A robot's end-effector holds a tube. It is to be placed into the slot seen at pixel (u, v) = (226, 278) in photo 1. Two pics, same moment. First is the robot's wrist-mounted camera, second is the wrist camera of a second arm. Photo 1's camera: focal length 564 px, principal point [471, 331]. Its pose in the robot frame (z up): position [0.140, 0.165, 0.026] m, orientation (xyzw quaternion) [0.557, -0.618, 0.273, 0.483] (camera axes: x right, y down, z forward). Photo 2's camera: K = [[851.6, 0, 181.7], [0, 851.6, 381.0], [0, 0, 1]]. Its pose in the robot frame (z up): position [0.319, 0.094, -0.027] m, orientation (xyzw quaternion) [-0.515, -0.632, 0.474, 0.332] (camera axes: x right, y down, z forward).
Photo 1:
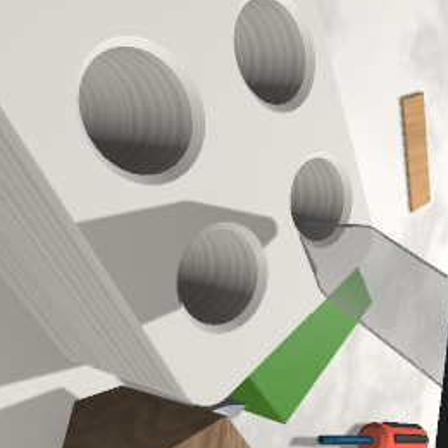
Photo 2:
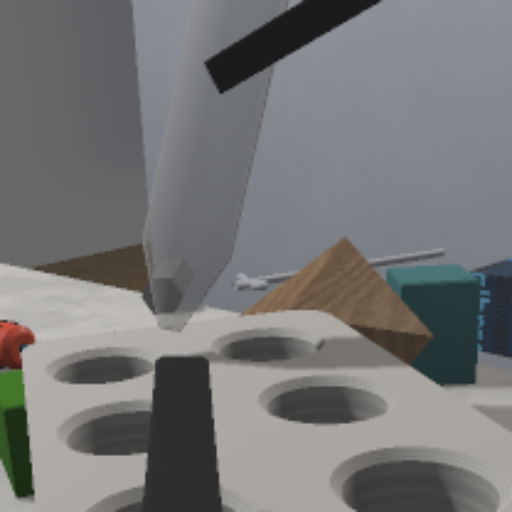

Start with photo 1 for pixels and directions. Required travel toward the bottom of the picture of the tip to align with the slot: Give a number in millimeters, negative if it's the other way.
17
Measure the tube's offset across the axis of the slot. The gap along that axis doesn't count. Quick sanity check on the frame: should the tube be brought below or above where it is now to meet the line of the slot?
Below
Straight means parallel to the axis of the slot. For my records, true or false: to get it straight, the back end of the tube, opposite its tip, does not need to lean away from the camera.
False
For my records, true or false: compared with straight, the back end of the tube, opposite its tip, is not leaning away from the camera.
True
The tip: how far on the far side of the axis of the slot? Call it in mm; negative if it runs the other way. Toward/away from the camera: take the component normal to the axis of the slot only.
20
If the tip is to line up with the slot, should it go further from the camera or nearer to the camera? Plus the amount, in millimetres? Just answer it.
20 mm nearer
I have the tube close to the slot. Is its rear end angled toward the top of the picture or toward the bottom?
Bottom
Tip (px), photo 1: [307, 231]
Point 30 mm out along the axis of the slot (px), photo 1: [315, 298]
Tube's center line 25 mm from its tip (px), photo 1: [361, 270]
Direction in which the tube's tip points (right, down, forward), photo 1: [-0.73, -0.50, 0.47]
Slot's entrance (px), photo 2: [267, 343]
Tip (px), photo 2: [169, 329]
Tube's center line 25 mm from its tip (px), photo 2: [190, 234]
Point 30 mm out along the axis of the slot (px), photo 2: [263, 231]
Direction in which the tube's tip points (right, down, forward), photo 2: [-0.21, 0.97, 0.11]
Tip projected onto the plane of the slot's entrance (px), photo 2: [171, 356]
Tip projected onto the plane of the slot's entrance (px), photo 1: [288, 228]
